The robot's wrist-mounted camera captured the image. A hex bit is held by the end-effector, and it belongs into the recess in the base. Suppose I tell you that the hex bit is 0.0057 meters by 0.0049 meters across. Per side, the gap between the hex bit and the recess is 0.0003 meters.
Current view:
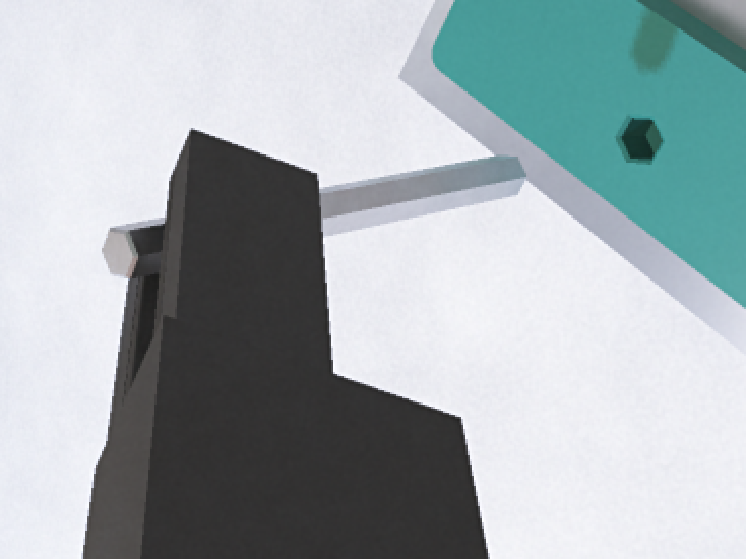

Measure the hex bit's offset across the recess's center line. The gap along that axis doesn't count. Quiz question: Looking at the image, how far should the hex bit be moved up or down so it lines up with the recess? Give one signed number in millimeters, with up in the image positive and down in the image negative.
+2.8 mm

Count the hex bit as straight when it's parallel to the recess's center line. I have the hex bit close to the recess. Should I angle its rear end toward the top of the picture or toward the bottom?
Top

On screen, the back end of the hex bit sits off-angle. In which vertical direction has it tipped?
Down

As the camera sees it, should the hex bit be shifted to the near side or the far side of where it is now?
the near side

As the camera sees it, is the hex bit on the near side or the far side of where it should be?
the far side
